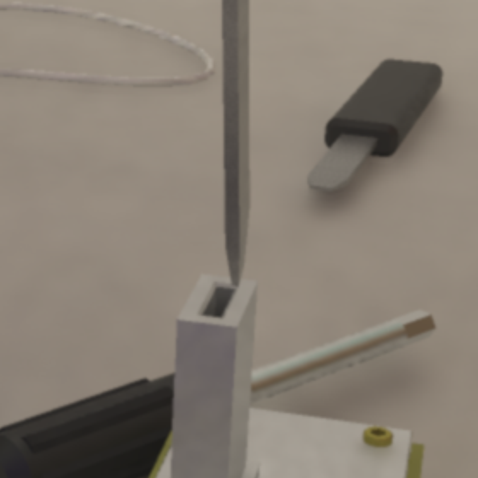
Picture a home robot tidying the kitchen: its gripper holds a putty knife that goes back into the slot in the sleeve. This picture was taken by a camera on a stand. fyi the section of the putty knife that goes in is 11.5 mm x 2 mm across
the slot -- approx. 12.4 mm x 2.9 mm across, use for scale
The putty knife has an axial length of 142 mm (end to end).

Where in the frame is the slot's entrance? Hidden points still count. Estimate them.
[218, 299]

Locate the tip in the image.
[238, 275]

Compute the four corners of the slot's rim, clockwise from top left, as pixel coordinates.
[216, 283], [235, 285], [220, 316], [200, 314]

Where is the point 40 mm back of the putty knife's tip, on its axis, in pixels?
[235, 12]

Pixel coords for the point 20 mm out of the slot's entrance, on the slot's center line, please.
[225, 172]

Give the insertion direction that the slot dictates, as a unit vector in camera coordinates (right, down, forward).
[0.01, 0.93, 0.37]

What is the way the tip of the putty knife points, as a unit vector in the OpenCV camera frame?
[0.09, 0.87, 0.49]

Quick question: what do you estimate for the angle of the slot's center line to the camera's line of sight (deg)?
67°

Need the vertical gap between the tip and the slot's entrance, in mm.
6.2 mm

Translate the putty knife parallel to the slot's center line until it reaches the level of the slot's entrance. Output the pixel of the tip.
[235, 314]

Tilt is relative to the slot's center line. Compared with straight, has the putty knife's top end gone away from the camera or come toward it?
Toward

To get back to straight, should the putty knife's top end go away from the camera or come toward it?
Away

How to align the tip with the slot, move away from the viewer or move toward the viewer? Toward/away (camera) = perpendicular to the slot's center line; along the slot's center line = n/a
Away

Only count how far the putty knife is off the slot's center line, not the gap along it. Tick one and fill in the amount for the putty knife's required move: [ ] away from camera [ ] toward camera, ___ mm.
Away from camera, 5.1 mm

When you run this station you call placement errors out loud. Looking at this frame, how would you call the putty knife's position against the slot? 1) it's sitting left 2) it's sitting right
2

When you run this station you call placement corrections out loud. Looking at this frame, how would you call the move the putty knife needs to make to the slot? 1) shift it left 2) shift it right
1

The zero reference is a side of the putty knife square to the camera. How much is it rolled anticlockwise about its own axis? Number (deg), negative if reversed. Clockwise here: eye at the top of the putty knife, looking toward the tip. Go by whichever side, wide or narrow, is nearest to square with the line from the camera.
-8

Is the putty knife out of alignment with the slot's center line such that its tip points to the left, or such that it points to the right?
Right

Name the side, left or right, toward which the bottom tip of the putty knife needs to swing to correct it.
left

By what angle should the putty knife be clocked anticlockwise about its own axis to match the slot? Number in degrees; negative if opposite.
-3
